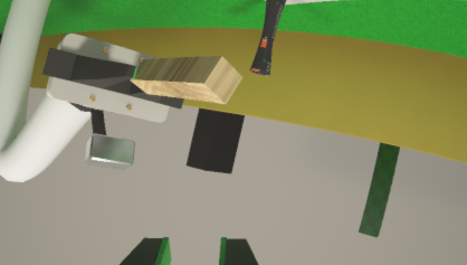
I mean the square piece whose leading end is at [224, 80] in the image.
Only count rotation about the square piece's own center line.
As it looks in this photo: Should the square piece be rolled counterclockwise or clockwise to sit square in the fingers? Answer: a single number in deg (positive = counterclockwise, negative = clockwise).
20
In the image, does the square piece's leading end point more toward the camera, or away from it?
Toward
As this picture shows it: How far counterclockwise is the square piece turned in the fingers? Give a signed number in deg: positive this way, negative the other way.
-20
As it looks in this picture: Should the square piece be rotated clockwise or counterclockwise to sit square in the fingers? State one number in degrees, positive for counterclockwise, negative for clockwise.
20
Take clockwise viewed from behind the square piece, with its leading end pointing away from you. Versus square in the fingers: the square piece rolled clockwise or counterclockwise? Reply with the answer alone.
Counterclockwise
